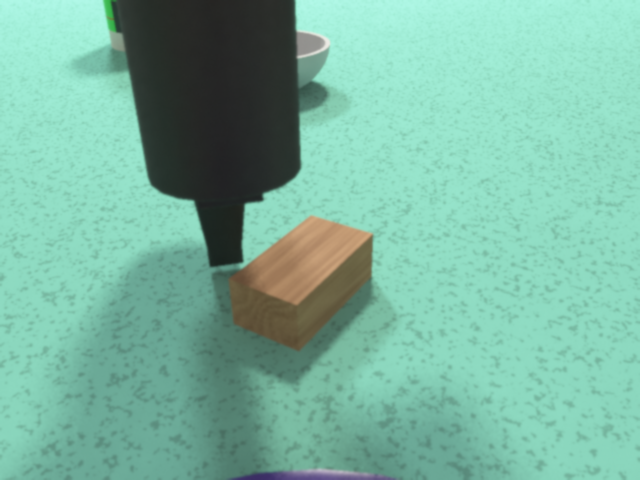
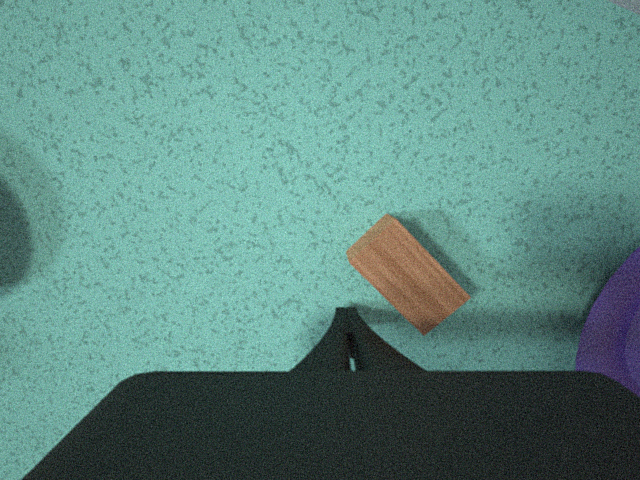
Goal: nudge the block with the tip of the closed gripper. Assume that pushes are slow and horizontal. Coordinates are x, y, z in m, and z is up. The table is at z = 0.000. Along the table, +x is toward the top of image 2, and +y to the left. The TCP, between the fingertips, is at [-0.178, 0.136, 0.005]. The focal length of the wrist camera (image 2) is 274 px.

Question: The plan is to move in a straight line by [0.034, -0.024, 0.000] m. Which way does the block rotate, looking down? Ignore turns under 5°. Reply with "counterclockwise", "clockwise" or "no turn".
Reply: clockwise
